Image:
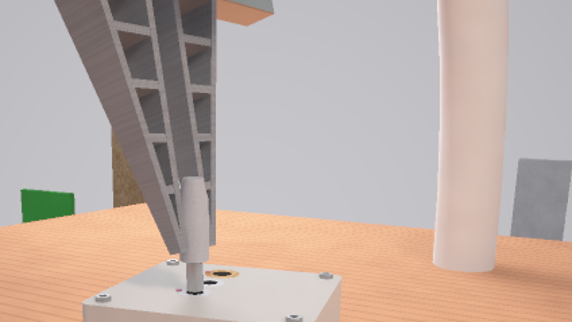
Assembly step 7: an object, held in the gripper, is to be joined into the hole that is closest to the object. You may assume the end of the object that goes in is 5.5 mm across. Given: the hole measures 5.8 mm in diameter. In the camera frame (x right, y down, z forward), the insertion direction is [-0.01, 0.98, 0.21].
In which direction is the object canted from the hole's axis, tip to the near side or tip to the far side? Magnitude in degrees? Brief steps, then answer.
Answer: If it were straight, the object would be seen about 74° from end-on
It's seen about 72° from end-on
Its back end leans 74 - 72 = 2° to the near side, so its tip points to the far side
So: 2° to the far side
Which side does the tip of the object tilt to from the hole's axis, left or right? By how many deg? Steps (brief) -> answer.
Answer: Tip at (195, 291)
30 mm back along its center line: (193, 201)
If it were straight, that would be at (195, 200)
The difference has a component of 1.9 px left
At about 3.18 px/mm, that's 1.9 / 3.18 = 0.6 mm
Its back end leans asin(0.6 / 30) = 1° that way, so its tip points right
So: 1° right
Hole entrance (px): (195, 292)
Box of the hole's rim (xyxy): [186, 290, 203, 294]
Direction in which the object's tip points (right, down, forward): [0.00, 0.97, 0.26]
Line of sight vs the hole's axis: 74°
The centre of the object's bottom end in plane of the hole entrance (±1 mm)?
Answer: Yes
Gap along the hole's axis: 0.2 mm
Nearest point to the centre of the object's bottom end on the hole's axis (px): (195, 291)
